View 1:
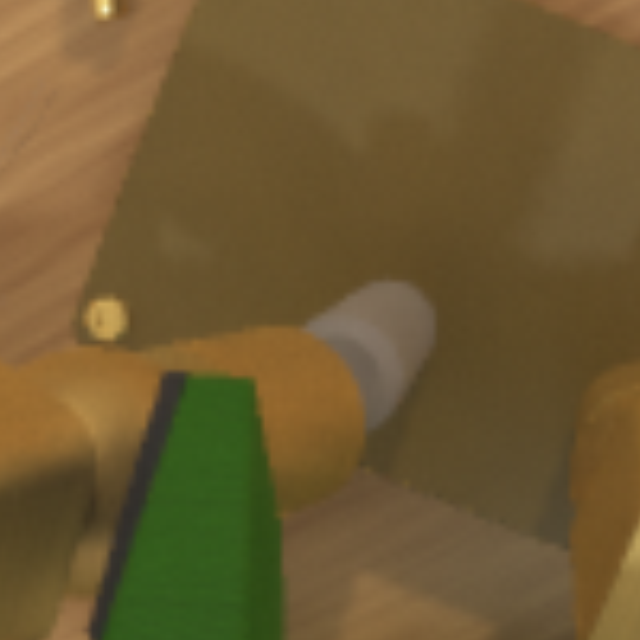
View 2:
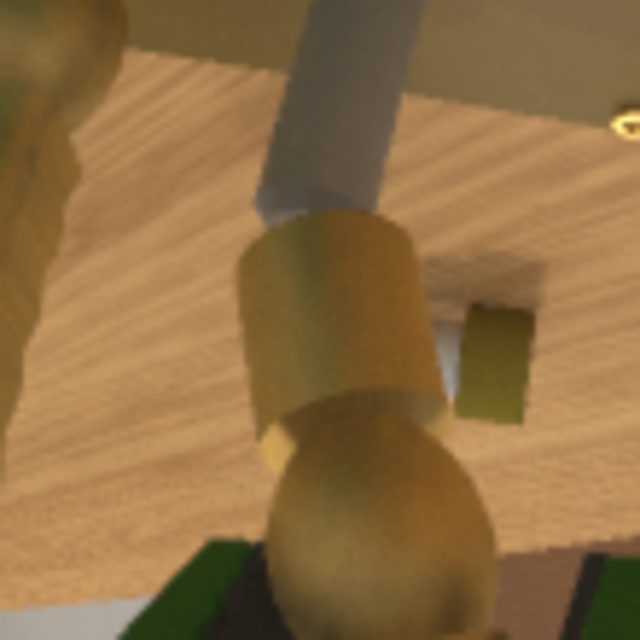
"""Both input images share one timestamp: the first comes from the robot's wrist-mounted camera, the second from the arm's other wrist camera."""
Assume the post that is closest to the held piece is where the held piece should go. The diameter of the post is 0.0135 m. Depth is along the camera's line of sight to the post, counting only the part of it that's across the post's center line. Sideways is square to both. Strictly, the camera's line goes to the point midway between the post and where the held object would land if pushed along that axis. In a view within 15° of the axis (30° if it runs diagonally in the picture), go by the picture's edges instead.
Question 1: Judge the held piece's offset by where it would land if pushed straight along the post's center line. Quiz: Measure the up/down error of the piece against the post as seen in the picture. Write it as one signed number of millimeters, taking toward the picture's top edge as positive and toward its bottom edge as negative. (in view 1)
-3 mm

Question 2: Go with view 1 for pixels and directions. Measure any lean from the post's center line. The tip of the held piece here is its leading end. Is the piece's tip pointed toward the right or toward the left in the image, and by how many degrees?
Toward the right, 21°

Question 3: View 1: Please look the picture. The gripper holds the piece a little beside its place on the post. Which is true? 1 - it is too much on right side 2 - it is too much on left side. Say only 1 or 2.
2
